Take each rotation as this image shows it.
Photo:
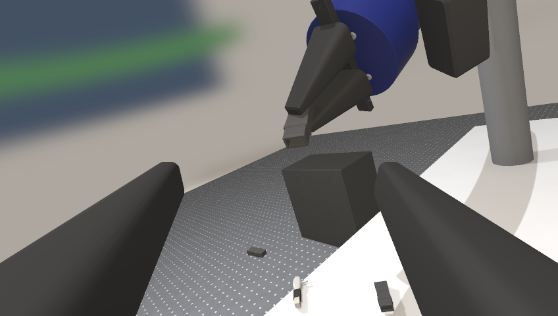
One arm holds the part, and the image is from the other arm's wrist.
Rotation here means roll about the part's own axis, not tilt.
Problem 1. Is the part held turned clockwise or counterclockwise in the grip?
Clockwise
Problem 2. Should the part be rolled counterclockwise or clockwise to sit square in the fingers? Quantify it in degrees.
Counterclockwise, 10 deg
